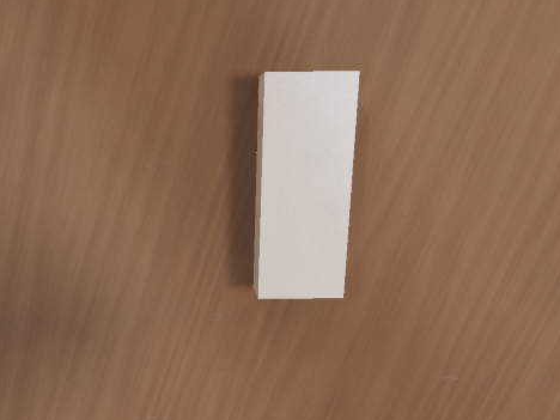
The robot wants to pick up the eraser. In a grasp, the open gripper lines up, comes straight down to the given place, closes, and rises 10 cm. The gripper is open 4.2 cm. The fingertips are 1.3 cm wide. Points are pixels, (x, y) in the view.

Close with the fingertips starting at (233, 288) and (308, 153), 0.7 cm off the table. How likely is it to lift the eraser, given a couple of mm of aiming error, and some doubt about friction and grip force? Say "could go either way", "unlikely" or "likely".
unlikely
